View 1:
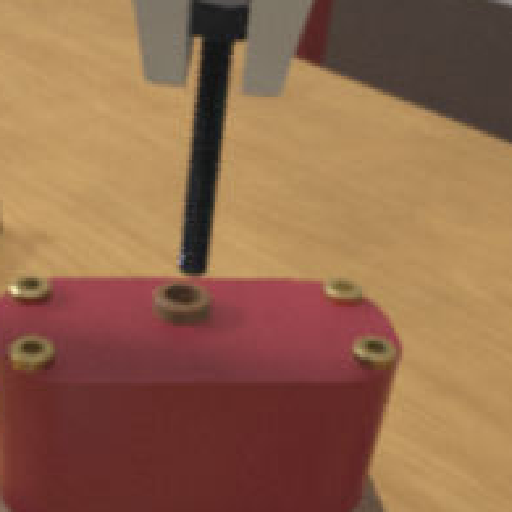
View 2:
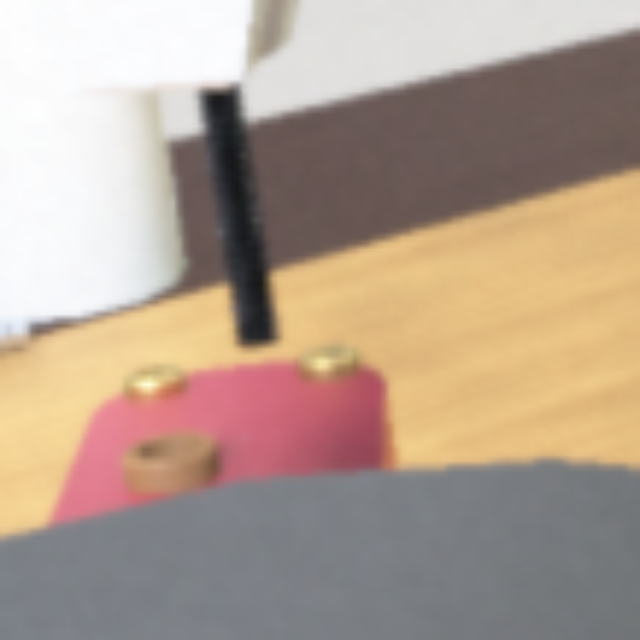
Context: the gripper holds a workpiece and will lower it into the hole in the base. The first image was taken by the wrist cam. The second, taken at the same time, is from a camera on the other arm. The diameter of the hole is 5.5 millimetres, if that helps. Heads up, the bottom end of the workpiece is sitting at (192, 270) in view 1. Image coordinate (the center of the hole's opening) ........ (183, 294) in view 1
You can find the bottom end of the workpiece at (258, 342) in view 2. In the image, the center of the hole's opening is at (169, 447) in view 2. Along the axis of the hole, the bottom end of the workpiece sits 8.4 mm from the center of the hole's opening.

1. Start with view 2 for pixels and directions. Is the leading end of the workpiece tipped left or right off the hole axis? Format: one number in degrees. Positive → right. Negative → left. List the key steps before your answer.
Leading end at (258, 342)
20 mm back along its center line: (222, 109)
If it were straight, that would be at (226, 109)
The difference has a component of 4.4 px left
At about 12.32 px/mm, that's 4.4 / 12.32 = 0.4 mm
Its top leans asin(0.4 / 20) = 1° that way, so its leading end points right
Answer: 1

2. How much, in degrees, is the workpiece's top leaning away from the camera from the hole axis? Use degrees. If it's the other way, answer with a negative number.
1

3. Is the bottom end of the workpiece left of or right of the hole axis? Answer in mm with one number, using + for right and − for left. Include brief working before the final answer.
Leading end at (258, 342), hole at (169, 447)
Gap along the axis ≈ 8.4 mm
Pushed straight in, it lands at (272, 438)
Its miss has a component of 102.7 px right
Scale that way ≈ 11.96 px/mm
Offset = 102.7 / 11.96 = 8.6 mm
Answer: 8.6

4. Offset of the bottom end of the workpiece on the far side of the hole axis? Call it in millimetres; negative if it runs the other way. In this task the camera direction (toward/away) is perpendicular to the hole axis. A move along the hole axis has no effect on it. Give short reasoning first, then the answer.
View 2: leading end at (258, 342), hole at (169, 447)
View 1: leading end at (192, 270), hole at (183, 294)
Let g be the gap along the axis, d the offset away from view 2's camera, and s the offset to the right in view 2
s ≈ 8.6 mm
In view 2 it looks 7.4 mm out along the axis: 0.95 g + 0.31 d - 0.01 s = 7.4
In view 1 it looks 0.9 mm across the axis (right is positive): 0.95 d + 0.3 s = 0.9
Solving: g = 8.5 mm, d = -1.8 mm
Answer: -1.8
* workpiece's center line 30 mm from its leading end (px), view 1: (220, 16)
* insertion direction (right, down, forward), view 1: [-0.09, 0.76, 0.64]
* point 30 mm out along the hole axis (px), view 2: (118, 101)
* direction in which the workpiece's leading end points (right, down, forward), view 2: [0.13, 0.97, 0.22]
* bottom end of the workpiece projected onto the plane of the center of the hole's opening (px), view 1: (186, 327)

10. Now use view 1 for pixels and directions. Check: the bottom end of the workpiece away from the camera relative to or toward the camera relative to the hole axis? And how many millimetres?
toward, 8.7 mm

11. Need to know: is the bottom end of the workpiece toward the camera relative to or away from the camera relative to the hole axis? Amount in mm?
toward, 8.7 mm
